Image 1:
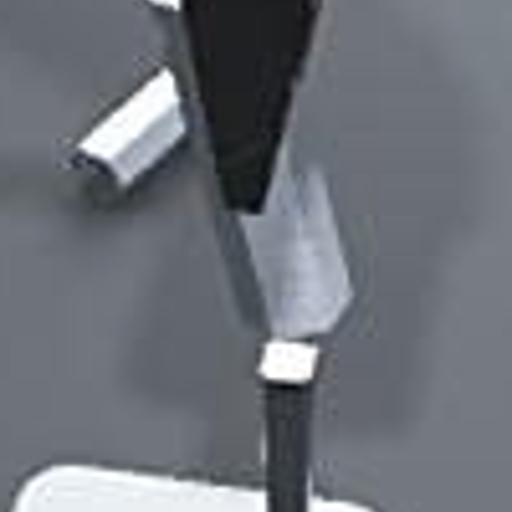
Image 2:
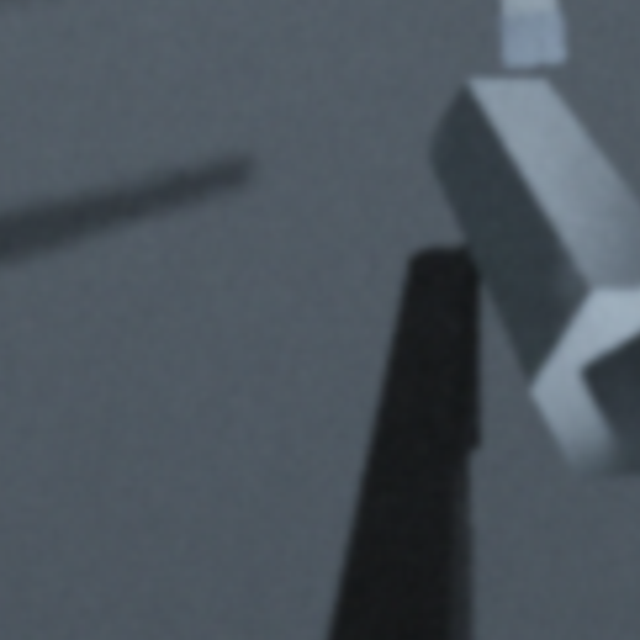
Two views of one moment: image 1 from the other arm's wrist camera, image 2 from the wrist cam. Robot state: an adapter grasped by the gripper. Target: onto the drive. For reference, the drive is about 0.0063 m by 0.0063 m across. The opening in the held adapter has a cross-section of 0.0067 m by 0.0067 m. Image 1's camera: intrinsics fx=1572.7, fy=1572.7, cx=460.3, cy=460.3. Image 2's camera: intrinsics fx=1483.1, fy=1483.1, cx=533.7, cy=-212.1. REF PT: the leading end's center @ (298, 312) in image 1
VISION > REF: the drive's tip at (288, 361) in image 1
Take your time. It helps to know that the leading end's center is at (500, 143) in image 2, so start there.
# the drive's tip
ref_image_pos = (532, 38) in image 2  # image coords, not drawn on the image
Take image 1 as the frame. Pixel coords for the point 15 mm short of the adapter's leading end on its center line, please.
(271, 212)

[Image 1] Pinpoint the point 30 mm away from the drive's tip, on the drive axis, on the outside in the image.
(287, 194)

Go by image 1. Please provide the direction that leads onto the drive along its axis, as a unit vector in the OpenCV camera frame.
[-0.08, 0.66, 0.75]

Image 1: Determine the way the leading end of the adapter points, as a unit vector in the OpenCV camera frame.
[0.17, 0.79, 0.58]

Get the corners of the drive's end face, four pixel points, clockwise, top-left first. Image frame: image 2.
(499, 15), (561, 9), (565, 61), (504, 68)

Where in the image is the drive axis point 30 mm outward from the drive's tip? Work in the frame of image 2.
(558, 235)

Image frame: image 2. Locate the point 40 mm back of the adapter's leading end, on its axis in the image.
(619, 346)

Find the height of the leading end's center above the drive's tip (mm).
13.9 mm

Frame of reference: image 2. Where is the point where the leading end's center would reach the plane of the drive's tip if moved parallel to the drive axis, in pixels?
(493, 60)

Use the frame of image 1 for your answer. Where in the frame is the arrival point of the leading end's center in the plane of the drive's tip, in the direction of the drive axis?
(298, 384)

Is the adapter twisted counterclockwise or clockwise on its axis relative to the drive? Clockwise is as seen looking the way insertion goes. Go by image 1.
counterclockwise

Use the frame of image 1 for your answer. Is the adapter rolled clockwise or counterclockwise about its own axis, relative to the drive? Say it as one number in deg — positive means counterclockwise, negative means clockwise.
19

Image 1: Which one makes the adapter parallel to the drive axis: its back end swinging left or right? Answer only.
right

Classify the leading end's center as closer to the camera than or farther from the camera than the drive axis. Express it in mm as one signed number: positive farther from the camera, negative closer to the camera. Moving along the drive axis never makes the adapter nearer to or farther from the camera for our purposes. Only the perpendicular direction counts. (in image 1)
-4.6

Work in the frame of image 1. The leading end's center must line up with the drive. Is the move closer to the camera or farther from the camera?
farther

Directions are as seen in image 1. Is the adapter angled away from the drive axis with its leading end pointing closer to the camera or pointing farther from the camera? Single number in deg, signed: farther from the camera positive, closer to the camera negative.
-13

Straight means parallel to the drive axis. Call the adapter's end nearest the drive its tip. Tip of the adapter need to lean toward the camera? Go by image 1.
No

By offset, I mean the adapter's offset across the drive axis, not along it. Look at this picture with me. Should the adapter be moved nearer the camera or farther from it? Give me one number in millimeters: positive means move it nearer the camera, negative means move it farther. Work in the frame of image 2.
+2.1 mm

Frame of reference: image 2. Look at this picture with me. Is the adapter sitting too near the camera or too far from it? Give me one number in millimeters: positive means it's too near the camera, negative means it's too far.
-2.1 mm
